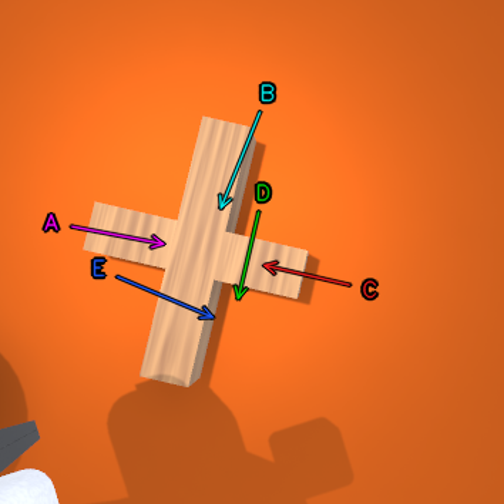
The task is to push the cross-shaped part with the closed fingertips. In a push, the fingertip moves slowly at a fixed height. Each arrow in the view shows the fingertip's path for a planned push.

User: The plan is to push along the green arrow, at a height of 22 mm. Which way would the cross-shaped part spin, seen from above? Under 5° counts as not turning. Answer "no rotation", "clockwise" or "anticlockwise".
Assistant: clockwise
